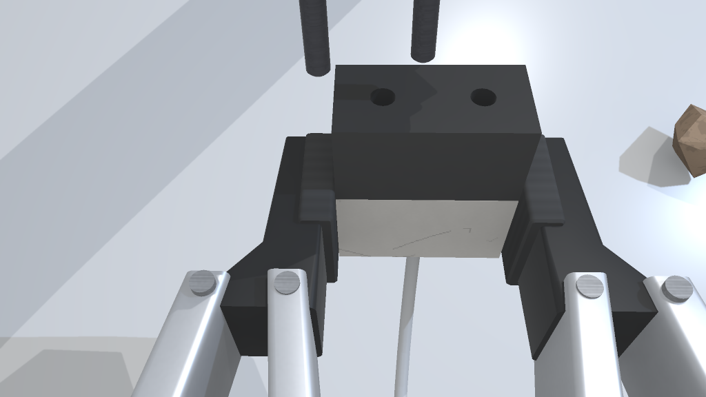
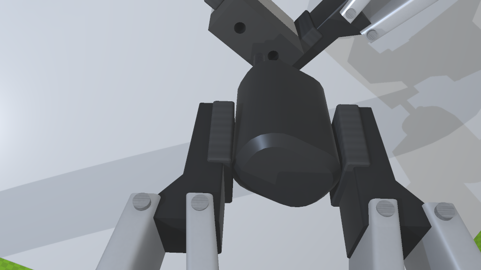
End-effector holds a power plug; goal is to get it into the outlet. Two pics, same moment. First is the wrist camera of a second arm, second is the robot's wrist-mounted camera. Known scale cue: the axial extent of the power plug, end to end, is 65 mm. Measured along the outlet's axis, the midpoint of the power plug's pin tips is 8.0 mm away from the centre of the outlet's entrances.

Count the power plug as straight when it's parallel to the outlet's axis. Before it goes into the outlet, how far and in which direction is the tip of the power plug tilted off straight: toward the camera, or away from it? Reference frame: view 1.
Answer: 4.6° toward the camera
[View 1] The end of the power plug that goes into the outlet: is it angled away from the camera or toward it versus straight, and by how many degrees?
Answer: Toward the camera, 4.6°
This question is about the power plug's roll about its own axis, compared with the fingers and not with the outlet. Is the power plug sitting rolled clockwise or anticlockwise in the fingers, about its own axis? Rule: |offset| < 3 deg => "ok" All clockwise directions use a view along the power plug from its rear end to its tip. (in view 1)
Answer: clockwise
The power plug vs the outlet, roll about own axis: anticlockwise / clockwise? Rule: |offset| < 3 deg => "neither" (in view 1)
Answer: anticlockwise
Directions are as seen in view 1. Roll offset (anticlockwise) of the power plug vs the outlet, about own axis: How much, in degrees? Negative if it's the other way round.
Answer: 11.7
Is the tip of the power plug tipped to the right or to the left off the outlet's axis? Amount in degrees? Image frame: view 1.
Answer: right, 1.1 deg
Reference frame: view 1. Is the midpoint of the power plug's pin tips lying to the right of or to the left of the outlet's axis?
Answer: left
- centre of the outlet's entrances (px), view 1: (432, 97)
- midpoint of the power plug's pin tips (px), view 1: (371, 64)
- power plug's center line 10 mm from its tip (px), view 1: (370, 13)
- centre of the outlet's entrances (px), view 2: (256, 42)
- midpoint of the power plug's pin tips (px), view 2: (278, 67)
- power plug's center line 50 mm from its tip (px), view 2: (284, 145)
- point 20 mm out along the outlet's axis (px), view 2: (258, 62)
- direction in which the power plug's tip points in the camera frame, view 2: [0.04, -0.64, 0.77]
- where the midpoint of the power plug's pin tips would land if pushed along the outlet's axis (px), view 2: (277, 59)
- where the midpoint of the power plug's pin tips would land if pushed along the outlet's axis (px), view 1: (370, 97)
